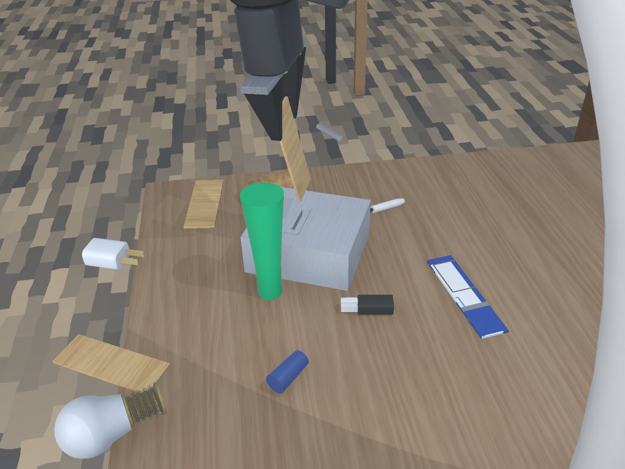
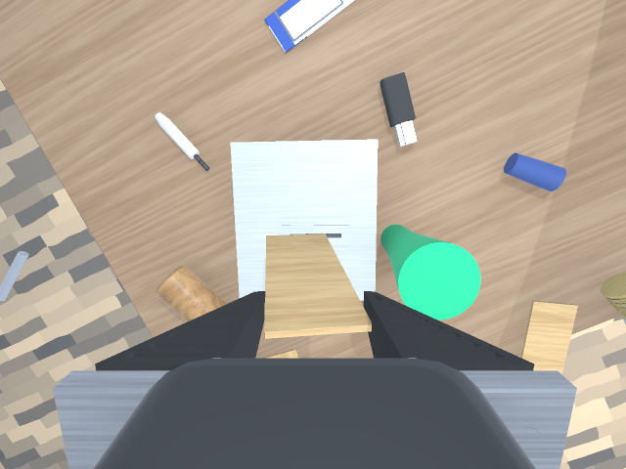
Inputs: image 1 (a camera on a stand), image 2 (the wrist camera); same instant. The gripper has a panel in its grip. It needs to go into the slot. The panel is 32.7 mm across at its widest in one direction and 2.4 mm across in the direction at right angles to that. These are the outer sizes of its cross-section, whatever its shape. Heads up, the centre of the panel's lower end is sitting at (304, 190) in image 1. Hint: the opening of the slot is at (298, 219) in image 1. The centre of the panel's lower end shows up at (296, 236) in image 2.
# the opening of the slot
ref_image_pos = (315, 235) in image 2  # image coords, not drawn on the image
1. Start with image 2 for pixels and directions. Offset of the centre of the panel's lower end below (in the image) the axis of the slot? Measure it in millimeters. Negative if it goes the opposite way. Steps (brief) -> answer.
Leading end at (296, 236), slot at (315, 235)
Gap along the axis ≈ 28.1 mm
Pushed straight in, it lands at (300, 229)
Its miss has a component of 6.8 px toward the top of the picture
Scale that way ≈ 1.55 px/mm
Offset = 6.8 / 1.55 = 4.4 mm
Final answer: -4.4

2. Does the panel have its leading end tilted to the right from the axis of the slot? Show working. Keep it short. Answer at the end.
Leading end at (296, 236)
50 mm back along its center line: (305, 273)
If it were straight, that would be at (282, 257)
The difference has a component of 21.7 px to the right
At about 2.41 px/mm, that's 21.7 / 2.41 = 9.0 mm
Its back end leans asin(9.0 / 50) = 10° that way, so its leading end points to the left
Final answer: No

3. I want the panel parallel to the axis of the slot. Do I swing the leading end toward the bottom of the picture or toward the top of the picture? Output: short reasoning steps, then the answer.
Leading end at (296, 236)
50 mm back along its center line: (305, 273)
If it were straight, that would be at (282, 257)
The difference has a component of 16.6 px toward the bottom of the picture
At about 2.34 px/mm, that's 16.6 / 2.34 = 7.1 mm
Its back end leans asin(7.1 / 50) = 8° that way, so its leading end points toward the top of the picture
Final answer: Down
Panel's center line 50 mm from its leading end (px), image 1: (292, 147)
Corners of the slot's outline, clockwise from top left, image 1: (302, 209), (304, 210), (294, 229), (291, 229)
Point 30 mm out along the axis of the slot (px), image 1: (297, 193)
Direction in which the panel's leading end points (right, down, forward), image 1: [0.21, 0.69, 0.69]
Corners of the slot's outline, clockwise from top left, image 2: (289, 233), (341, 233), (341, 238), (289, 238)
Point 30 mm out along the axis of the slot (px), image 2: (312, 245)
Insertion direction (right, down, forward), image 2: [0.05, -0.18, 0.98]
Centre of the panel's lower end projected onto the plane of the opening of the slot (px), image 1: (305, 214)

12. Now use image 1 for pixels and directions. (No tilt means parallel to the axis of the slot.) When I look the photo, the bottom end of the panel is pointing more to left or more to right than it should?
right

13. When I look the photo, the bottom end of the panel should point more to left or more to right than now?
left

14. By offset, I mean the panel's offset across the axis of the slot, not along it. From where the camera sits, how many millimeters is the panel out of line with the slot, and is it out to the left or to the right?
7.3 mm, to the right

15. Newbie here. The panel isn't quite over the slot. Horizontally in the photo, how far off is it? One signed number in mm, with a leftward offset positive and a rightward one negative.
-7.3 mm

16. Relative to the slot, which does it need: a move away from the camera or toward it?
toward
